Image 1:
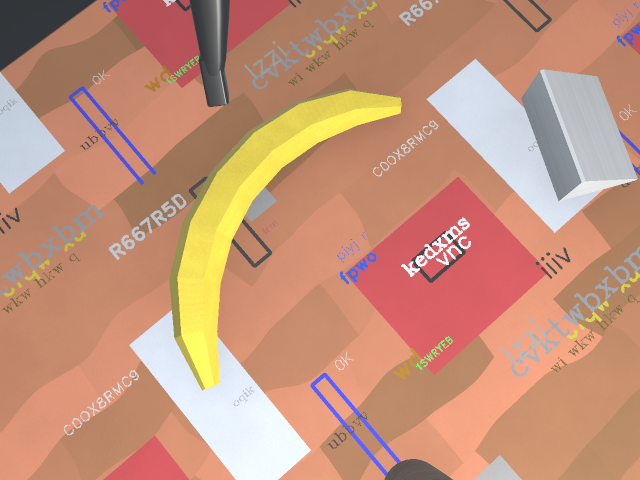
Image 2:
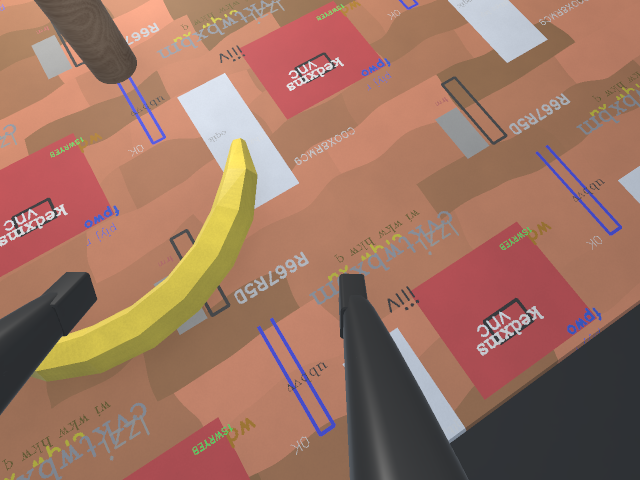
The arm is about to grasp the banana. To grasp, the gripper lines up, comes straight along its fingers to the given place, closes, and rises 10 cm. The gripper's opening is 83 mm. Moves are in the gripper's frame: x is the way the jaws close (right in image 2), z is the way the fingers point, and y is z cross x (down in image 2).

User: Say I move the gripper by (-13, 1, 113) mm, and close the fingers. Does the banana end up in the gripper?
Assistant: Yes

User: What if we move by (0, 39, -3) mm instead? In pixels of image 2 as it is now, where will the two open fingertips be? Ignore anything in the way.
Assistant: (117, 377) and (337, 380)

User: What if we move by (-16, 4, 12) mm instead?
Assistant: (70, 276) and (293, 278)

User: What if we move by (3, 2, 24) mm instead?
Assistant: (134, 255) and (344, 256)

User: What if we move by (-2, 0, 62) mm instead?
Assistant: (156, 211) and (330, 212)

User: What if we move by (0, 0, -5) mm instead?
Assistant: (87, 294) and (339, 295)

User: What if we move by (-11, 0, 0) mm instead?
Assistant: (62, 285) and (306, 287)
